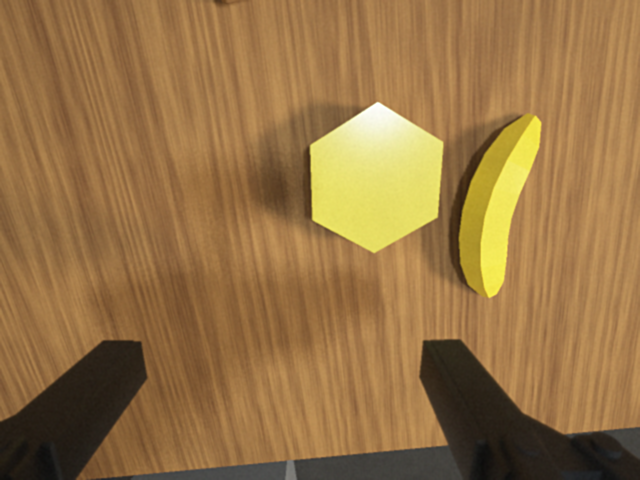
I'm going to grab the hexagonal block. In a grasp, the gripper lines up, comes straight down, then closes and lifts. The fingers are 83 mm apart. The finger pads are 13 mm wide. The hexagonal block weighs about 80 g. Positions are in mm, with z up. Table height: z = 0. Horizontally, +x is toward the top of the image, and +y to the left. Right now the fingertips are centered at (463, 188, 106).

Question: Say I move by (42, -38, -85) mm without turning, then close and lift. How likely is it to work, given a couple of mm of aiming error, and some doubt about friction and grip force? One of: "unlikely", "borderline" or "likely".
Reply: likely
